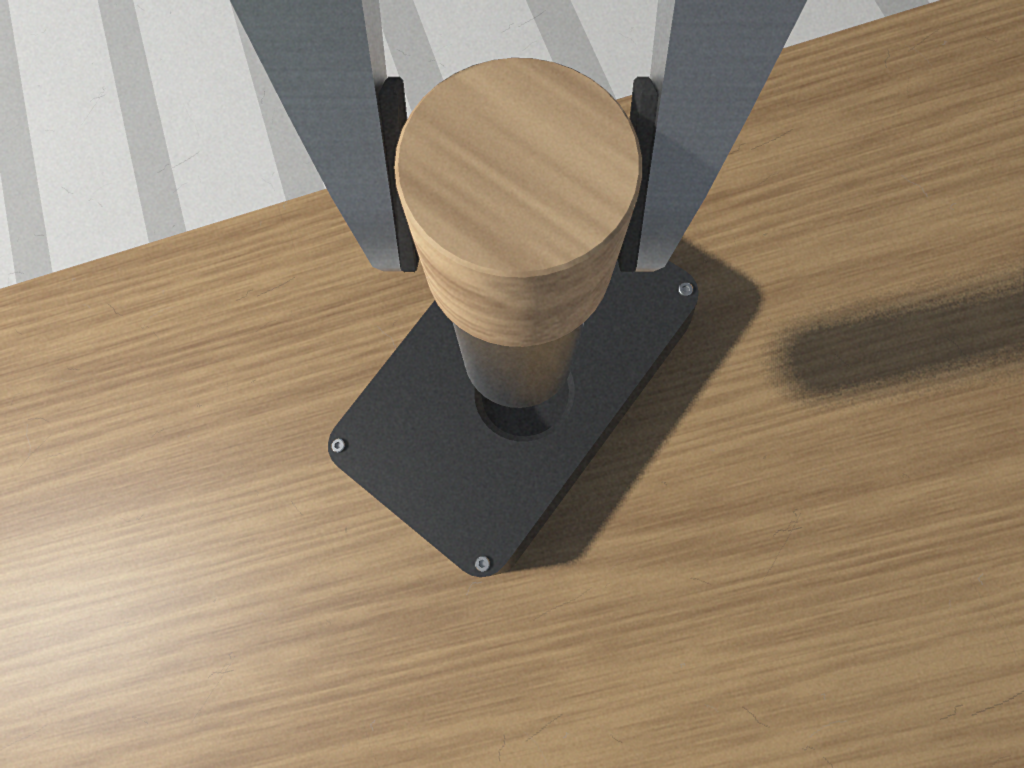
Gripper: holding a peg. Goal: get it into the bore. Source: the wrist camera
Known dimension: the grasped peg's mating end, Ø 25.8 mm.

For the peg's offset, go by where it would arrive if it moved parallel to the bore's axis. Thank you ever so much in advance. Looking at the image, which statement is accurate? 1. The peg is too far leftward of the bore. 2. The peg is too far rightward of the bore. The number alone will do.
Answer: 2
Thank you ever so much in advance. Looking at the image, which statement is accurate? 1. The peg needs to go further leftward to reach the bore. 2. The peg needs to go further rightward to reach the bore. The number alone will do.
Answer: 1
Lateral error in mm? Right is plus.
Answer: 6.2 mm
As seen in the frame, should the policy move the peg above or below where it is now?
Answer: Above
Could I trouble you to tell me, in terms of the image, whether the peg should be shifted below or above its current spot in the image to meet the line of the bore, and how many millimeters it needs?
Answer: Above, 4.3 mm
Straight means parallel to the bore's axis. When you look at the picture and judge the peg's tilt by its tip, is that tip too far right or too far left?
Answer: The tip is too far left.
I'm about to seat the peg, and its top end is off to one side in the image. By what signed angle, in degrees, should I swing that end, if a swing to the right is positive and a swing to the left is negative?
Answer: -8°
